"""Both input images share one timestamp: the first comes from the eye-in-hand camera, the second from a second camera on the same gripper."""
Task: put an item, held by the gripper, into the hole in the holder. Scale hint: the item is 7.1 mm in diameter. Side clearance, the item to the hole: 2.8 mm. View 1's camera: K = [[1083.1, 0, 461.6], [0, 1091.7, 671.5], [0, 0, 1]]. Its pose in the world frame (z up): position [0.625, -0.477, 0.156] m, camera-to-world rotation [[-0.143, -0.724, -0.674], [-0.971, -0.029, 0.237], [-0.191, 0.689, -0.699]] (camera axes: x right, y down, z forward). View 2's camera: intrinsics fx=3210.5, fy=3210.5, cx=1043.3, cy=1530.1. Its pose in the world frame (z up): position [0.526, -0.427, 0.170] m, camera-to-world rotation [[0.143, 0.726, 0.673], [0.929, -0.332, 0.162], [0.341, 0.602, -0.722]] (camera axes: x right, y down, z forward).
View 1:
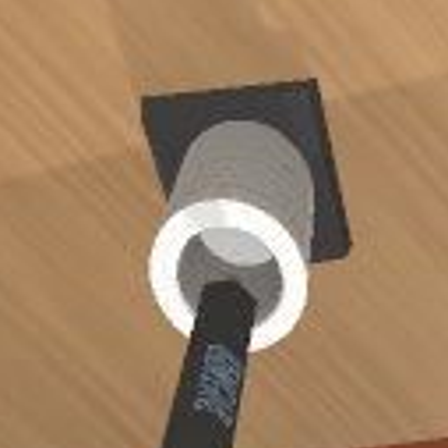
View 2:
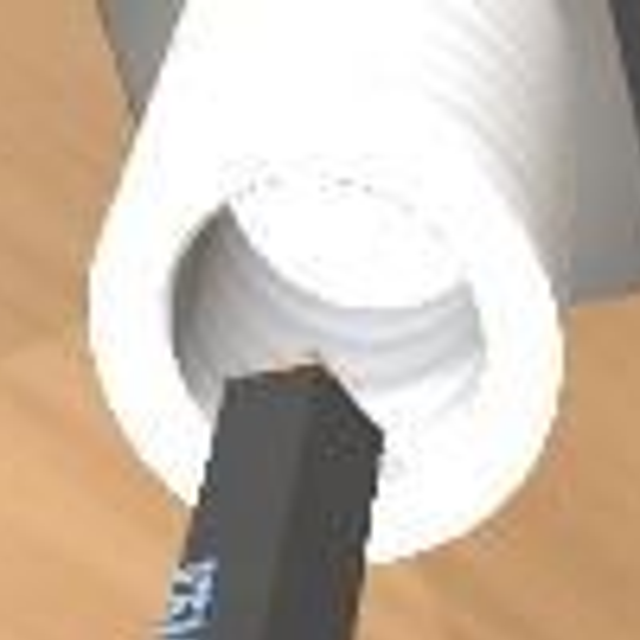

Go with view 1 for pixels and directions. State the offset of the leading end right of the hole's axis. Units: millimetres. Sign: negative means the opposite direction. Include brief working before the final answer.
Leading end at (233,275), hole at (229,279)
Gap along the axis ≈ 0.2 mm
Pushed straight in, it lands at (233,275)
Its miss has a component of 3.6 px right
Scale that way ≈ 8.61 px/mm
Offset = 3.6 / 8.61 = 0.4 mm
So: 0.4
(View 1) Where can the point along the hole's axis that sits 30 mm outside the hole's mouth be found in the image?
(203,401)
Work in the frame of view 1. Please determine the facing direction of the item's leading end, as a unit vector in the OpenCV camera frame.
[-0.07, -0.67, 0.74]
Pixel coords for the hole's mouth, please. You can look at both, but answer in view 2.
(327,344)
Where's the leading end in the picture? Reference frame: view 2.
(314,358)
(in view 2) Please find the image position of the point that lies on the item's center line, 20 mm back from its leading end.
(269,577)
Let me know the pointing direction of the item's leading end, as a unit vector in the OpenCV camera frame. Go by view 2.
[-0.09, -0.67, 0.74]
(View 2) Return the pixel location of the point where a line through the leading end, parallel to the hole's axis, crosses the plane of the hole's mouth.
(314,356)
